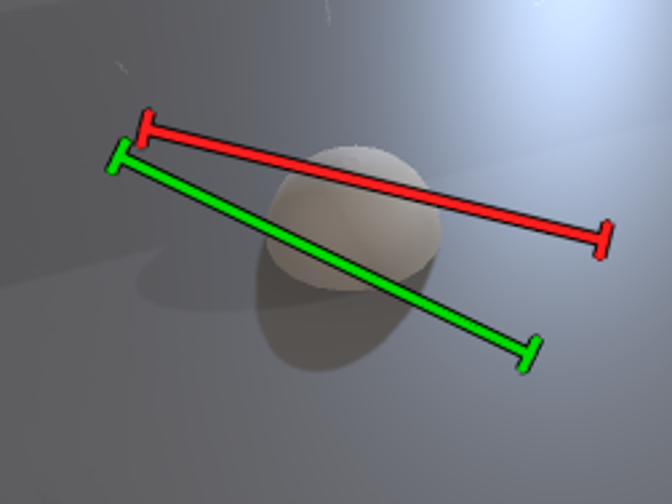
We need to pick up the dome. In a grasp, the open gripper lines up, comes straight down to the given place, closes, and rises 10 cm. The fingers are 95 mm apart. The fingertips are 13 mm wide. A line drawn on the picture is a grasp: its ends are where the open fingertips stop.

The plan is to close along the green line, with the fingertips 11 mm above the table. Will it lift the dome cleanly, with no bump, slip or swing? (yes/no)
no
